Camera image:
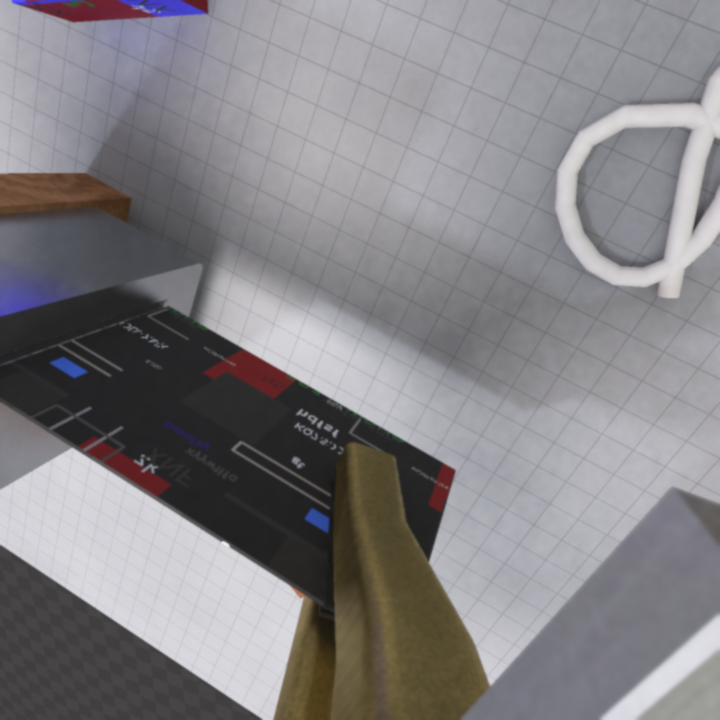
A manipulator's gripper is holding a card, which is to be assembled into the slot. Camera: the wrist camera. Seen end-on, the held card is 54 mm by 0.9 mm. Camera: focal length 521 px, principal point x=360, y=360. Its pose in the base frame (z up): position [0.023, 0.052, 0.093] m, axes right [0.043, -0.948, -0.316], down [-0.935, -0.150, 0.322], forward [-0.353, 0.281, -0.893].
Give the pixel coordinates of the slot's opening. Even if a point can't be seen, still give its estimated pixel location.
x=84, y=332
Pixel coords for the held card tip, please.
x=88, y=335
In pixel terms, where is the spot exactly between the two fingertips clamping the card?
x=356, y=481
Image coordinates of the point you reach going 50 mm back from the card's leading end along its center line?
x=281, y=449
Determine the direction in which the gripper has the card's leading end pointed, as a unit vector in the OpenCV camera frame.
[-0.87, -0.48, 0.13]
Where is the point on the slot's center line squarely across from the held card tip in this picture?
x=88, y=334
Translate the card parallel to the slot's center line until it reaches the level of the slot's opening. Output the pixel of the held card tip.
x=84, y=332
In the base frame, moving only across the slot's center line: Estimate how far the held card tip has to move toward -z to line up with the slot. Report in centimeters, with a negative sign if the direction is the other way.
-0.02
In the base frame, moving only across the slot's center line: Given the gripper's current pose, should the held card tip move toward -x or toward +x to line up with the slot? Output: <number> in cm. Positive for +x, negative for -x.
+0.02
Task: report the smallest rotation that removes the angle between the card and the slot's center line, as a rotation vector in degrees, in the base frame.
[0, 0, 0]
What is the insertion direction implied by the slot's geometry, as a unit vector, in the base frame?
[0.36, 0.93, 0.00]
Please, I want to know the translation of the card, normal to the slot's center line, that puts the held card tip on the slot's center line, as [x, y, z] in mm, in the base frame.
[0.2, -0.1, 0.2]
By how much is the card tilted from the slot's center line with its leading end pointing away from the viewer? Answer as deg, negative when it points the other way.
-0.1
